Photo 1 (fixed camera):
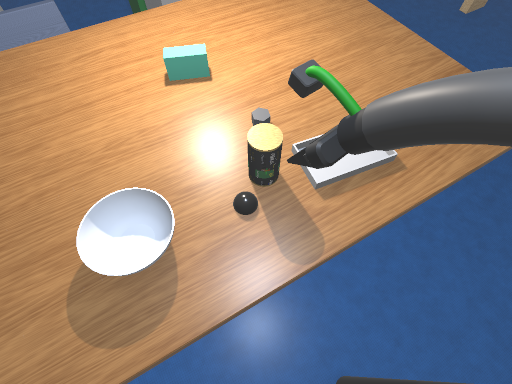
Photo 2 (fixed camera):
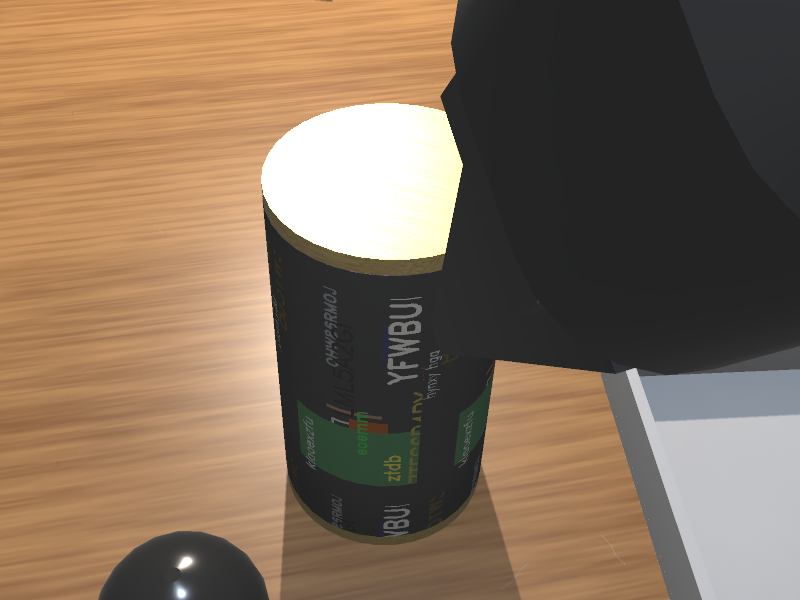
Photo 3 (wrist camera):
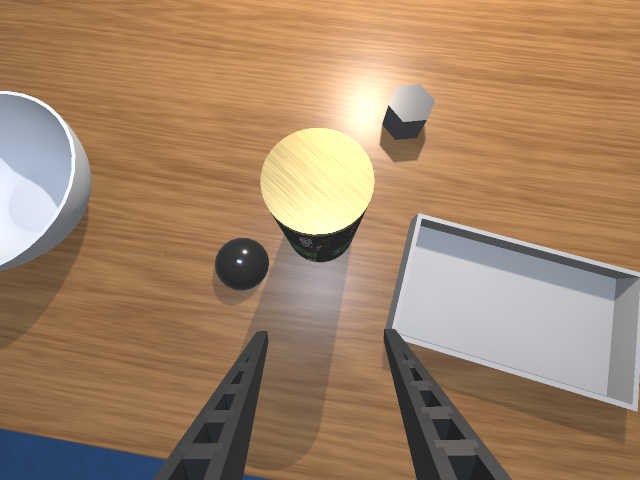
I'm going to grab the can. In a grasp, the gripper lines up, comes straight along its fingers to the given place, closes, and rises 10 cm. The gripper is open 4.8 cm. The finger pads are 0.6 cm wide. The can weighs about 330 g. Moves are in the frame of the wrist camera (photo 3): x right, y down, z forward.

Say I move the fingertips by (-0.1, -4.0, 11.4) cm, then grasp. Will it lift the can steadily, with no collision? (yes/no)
no
